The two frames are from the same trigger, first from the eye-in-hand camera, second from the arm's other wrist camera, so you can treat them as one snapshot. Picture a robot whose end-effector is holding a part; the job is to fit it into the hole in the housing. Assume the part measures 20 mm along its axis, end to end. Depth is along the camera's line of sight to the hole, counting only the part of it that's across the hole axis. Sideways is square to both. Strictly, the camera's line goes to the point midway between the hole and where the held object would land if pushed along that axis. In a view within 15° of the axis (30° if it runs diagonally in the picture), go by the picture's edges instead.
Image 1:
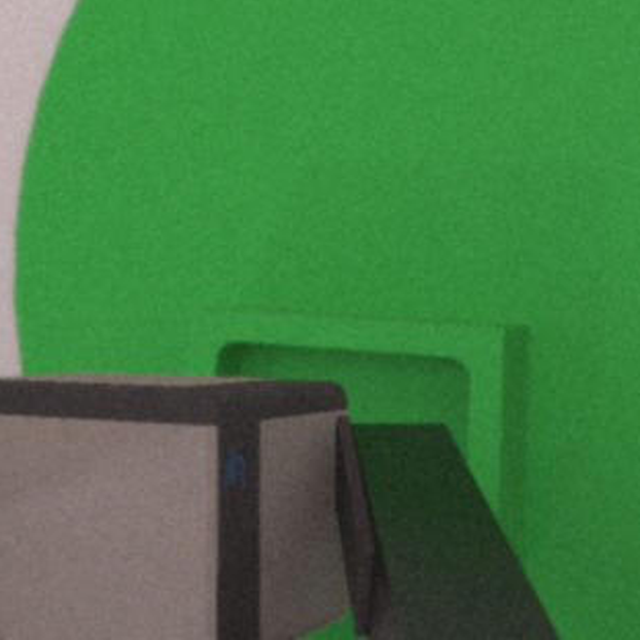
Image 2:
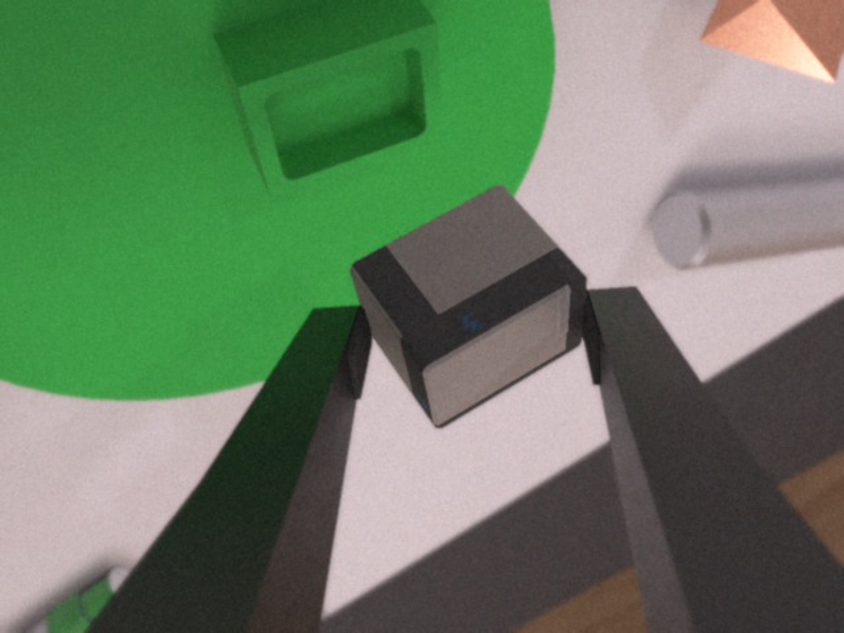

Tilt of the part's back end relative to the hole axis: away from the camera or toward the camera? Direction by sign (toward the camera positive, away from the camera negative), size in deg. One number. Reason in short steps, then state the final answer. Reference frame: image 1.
If it were straight, the part would be seen about 24° from end-on
It's seen about 31° from end-on
Its back end leans 31 - 24 = 7° away from the camera, so its leading end points toward the camera
=> -7

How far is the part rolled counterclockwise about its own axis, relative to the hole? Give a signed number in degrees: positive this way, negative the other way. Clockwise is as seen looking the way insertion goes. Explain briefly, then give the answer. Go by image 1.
Across its leading end, its midline runs from [202, 597] to [204, 382]
Matched to the hole, that would run from [198, 596] to [209, 382]
So it's rolled about 3° counterclockwise
=> 3

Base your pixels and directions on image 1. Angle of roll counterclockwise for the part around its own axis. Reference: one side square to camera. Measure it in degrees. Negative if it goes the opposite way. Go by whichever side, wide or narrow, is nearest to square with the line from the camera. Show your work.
Across its leading end, its midline runs from [202, 597] to [204, 382]
Square to the camera, that would run from [224, 596] to [183, 384]
So it's rolled about 14° clockwise
=> -14

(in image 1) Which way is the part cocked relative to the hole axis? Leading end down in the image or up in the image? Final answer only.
down

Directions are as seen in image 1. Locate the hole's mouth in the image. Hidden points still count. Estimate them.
[335, 444]

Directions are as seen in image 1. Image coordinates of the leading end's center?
[203, 488]

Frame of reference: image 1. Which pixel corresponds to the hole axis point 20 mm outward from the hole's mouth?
[265, 466]

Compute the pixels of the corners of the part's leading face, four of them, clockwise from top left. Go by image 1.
[79, 377], [344, 387], [345, 615], [76, 580]

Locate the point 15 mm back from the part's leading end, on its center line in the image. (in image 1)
[92, 511]

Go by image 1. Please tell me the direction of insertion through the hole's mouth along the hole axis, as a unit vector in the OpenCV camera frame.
[0.40, 0.10, 0.91]

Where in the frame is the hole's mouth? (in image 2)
[350, 116]

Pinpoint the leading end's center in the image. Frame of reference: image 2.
[431, 258]

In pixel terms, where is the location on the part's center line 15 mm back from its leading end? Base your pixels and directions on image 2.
[489, 330]

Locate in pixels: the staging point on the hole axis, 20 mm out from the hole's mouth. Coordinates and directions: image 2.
[395, 196]

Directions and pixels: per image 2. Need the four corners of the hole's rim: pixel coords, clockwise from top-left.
[261, 97], [419, 44], [427, 133], [285, 183]

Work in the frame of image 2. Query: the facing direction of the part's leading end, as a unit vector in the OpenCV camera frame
[-0.51, -0.69, 0.52]

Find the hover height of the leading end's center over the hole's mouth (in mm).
33.8

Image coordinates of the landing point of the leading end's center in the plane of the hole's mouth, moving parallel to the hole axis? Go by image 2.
[350, 115]

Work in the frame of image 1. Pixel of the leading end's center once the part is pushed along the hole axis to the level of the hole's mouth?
[335, 445]

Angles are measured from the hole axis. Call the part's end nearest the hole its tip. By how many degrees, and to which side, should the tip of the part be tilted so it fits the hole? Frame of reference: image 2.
7° to the right

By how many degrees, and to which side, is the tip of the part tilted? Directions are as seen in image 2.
7° to the left
